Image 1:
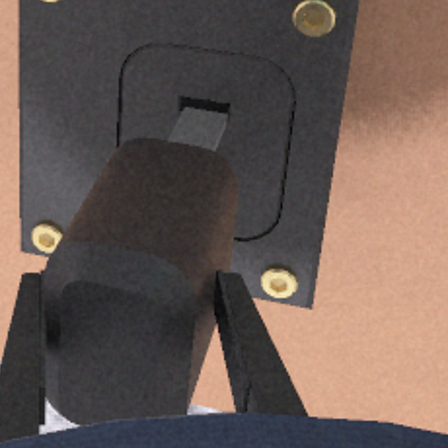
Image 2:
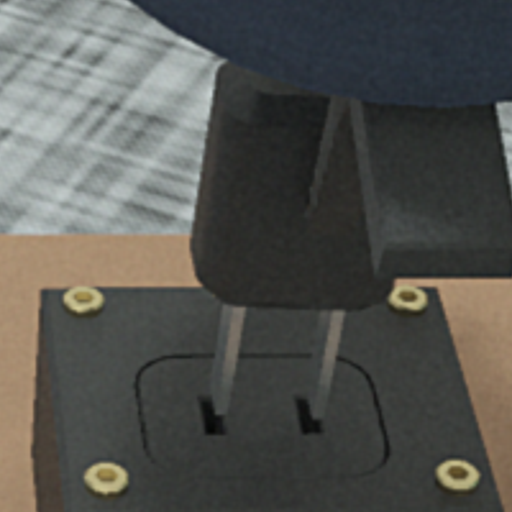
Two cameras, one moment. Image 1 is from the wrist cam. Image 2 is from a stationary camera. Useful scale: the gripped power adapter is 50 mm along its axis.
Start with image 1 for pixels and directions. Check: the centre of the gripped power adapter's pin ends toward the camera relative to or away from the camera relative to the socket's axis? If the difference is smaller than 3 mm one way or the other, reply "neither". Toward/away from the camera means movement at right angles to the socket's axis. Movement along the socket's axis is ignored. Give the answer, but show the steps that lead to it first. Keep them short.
Image 1: tip at [202, 152], socket at [200, 145]
Image 2: tip at [266, 403], socket at [260, 415]
Let g be the gap along the axis, d the offset away from image 1's camera, and s the offset to the right in image 1
s ≈ 0.6 mm
In image 1 it looks 0.9 mm out along the axis: 0.53 g + 0.85 d = 0.9
In image 2 it looks 1.5 mm out along the axis: 0.78 g + 0.01 d - 0.63 s = 1.5
Solving: g = 2.4 mm, d = -0.4 mm
Final answer: neither
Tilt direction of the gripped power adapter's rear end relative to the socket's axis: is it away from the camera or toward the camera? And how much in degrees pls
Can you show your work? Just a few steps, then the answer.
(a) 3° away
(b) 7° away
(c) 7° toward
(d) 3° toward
If it were straight, the gripped power adapter would be seen about 32° from end-on
It's seen about 29° from end-on
Its rear end leans 32 - 29 = 3° toward the camera, so its tip points away from the camera
Final answer: d
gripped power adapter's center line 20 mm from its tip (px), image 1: [171, 221]
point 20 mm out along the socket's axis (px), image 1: [174, 220]
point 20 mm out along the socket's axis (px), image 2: [275, 292]
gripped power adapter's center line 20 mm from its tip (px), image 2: [288, 277]
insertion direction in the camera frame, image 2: [-0.04, 0.81, 0.58]
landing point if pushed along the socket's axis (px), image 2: [264, 418]
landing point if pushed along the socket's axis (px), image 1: [205, 144]
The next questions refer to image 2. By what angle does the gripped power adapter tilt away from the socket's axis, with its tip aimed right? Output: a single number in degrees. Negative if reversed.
-3
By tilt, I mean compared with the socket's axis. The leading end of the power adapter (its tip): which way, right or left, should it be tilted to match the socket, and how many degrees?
Right, 3°
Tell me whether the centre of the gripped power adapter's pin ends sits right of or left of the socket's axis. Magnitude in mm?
right, 0.5 mm
